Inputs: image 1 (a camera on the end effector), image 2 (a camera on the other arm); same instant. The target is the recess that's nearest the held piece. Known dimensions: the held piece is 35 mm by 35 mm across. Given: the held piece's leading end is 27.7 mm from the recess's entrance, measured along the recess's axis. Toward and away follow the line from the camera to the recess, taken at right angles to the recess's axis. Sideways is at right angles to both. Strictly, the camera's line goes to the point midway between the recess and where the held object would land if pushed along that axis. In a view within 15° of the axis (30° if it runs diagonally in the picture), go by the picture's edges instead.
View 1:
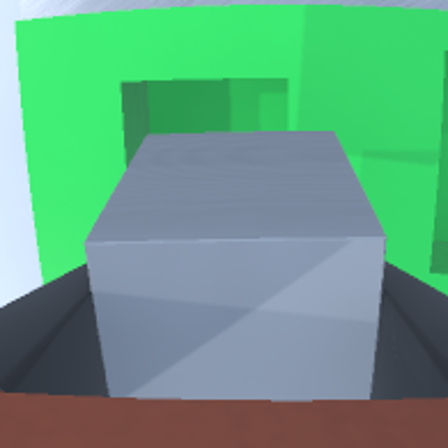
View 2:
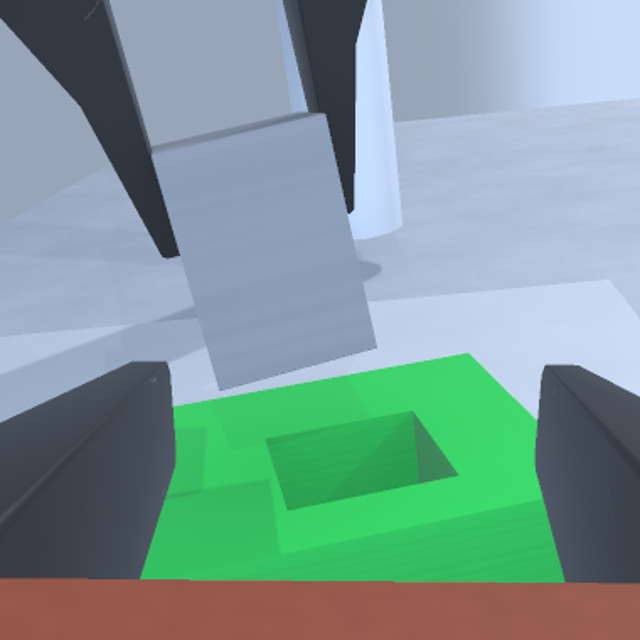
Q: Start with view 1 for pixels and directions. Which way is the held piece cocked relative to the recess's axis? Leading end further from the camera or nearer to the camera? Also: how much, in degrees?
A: Nearer, 1.1 deg

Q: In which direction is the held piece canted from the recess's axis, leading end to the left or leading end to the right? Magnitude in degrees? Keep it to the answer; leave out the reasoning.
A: Left, 6.8 deg

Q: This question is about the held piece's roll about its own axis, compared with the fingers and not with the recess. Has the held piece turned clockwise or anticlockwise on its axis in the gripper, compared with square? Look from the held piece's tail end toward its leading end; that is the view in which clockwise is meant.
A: Anticlockwise
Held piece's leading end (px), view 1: (242,218)
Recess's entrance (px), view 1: (204,161)
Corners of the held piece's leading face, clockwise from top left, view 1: (147,134), (334,130), (328,294), (161,297)
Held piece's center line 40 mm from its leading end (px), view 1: (239,326)
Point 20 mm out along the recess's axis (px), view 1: (189,182)
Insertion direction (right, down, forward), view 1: [0.10, -0.40, 0.91]
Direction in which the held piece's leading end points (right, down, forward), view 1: [0.00, -0.47, 0.88]
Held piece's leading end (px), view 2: (288,349)
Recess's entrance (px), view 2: (355,455)
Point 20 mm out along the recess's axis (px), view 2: (346,379)
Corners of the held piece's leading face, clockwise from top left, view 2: (209,350), (346,314), (377,348), (219,391)
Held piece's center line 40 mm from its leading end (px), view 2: (243,176)
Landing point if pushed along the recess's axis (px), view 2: (303,456)
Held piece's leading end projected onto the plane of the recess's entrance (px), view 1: (255,182)

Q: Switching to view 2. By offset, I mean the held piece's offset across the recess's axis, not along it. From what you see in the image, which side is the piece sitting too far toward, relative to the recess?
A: The left

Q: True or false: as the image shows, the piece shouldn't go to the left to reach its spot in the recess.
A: True
